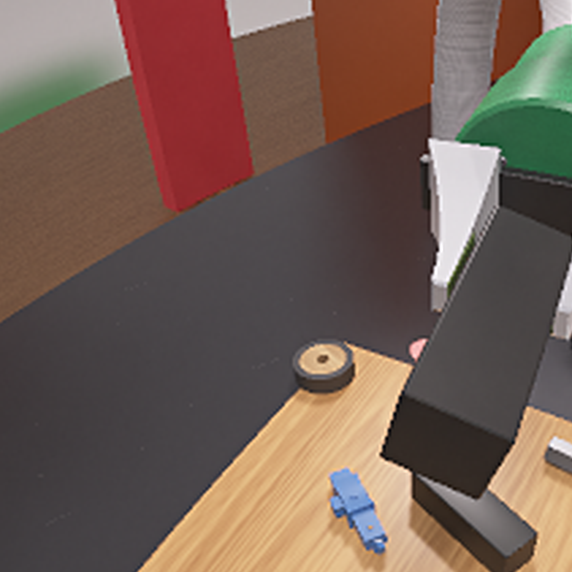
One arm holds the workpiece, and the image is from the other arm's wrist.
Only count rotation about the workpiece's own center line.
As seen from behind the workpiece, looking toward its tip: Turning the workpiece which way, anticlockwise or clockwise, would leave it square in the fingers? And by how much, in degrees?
Clockwise, 15 deg
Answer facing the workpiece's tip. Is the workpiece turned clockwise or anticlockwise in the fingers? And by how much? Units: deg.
Clockwise, 15 deg
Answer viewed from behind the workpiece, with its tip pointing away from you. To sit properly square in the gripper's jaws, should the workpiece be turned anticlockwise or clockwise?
Clockwise
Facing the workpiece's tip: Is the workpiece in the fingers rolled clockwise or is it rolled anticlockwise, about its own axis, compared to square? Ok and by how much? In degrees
Clockwise, 15 deg
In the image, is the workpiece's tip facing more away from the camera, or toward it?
Toward
